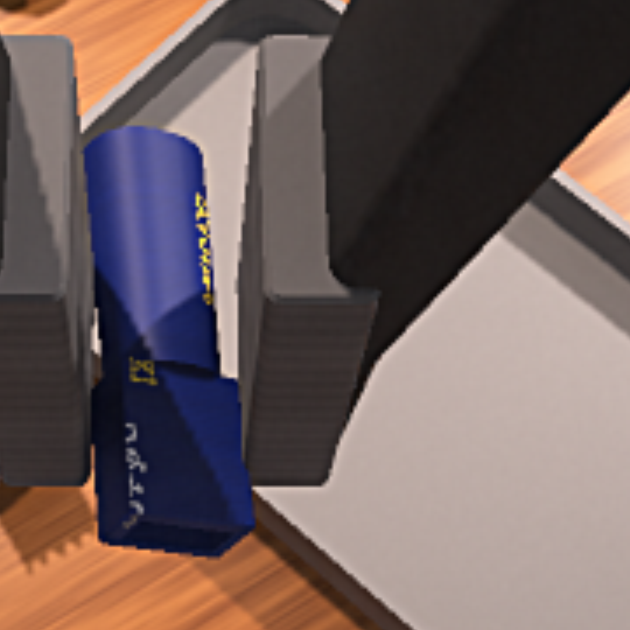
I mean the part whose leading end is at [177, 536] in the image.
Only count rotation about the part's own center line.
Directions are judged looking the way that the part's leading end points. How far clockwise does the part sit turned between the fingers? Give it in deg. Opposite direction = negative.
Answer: -27.2
